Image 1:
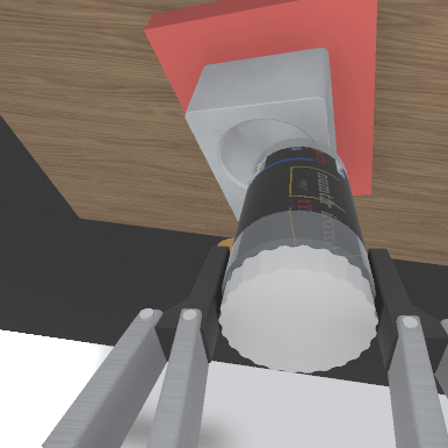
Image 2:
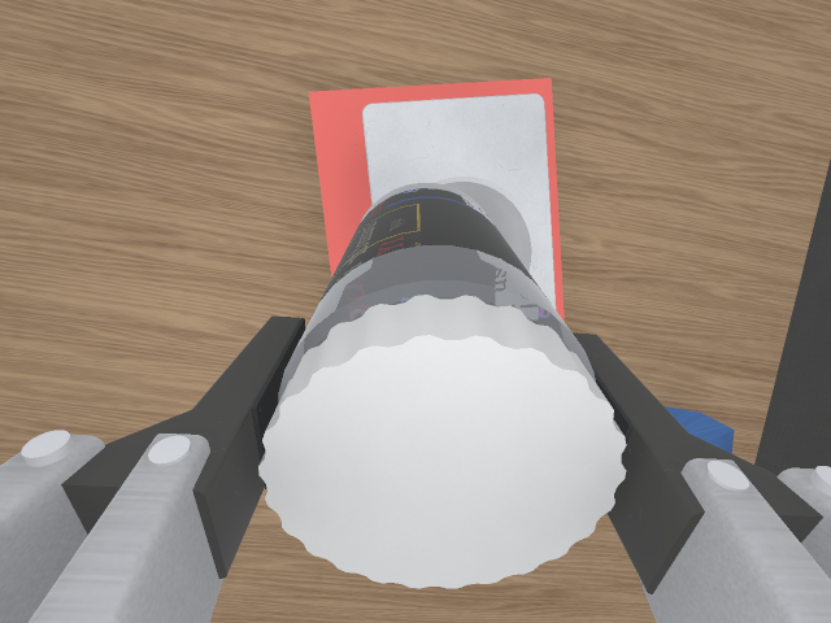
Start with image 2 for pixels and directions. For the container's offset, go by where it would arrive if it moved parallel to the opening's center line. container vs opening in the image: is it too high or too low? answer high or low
low
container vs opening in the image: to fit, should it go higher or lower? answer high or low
high
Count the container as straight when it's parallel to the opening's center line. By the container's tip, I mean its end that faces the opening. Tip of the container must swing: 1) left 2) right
1
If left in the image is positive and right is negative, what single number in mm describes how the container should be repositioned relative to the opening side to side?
-21.5 mm
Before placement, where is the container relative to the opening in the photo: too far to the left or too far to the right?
It's too far to the left.
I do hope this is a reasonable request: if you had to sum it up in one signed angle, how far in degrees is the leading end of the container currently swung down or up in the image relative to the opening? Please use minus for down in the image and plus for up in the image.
+21°
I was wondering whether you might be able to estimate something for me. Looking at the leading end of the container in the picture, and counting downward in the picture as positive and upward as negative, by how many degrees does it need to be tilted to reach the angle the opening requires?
+21°
